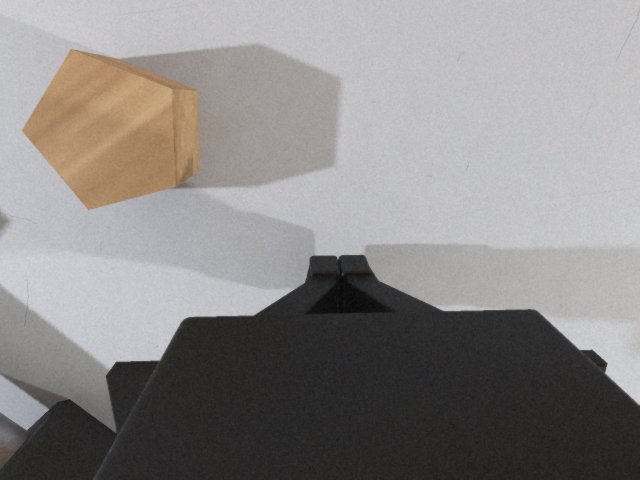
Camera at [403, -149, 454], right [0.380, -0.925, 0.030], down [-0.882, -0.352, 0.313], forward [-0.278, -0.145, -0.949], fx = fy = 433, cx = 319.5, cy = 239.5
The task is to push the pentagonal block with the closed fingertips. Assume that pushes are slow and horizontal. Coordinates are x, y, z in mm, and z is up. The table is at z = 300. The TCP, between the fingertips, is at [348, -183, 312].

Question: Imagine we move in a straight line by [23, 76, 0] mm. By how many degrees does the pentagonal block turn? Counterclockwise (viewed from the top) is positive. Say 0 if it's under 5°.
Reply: 0

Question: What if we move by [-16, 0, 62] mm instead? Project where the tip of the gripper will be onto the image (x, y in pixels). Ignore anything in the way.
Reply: [328, 455]

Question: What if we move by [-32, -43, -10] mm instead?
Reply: [402, 377]

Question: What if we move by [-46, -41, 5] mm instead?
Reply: [390, 427]
